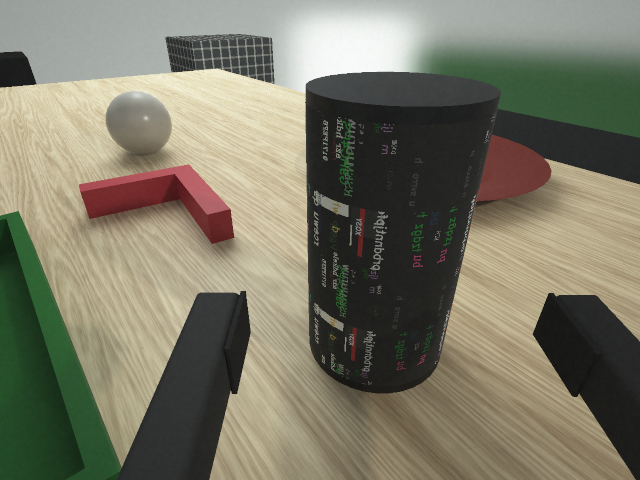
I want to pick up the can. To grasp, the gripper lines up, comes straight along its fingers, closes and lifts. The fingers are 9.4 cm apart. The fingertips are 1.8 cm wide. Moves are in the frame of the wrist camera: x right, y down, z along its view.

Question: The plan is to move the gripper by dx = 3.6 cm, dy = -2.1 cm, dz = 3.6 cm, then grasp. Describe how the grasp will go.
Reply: A finger hits the can on the way in.

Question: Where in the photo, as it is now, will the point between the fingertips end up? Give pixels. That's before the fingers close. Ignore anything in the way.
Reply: (464, 245)
